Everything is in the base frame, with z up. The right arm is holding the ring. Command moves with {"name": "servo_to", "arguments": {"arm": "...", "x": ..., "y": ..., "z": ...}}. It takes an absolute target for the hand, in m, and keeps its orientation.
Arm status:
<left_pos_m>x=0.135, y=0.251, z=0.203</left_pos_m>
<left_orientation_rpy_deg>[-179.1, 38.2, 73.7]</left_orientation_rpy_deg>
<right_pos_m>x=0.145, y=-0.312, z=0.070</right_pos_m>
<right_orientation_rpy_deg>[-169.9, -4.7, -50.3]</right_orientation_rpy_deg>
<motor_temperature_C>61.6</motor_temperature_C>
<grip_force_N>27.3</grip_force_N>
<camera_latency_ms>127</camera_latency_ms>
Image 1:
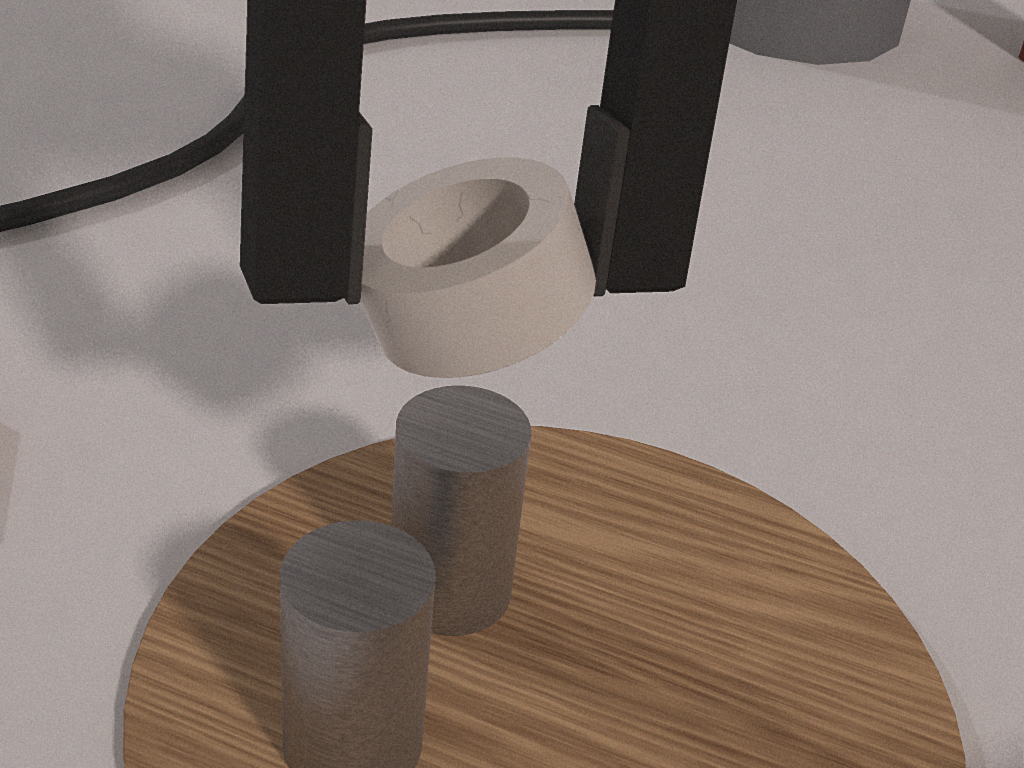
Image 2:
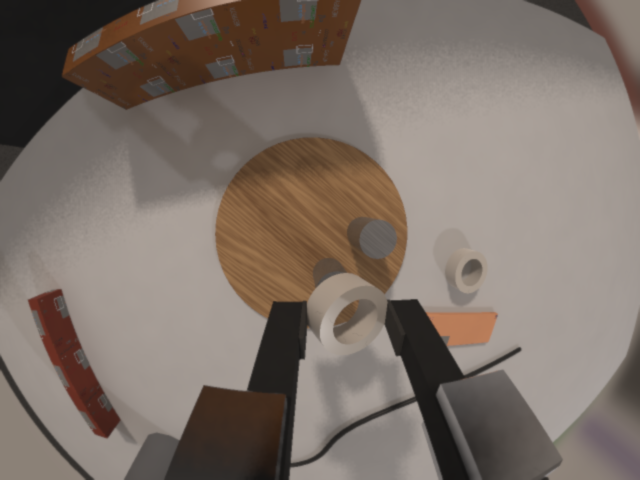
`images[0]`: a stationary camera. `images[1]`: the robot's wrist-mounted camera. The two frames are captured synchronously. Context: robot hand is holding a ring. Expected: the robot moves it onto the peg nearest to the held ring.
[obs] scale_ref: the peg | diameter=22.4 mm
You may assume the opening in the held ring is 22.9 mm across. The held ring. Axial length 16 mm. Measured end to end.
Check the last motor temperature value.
61.6 C
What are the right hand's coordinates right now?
x=0.145, y=-0.312, z=0.070
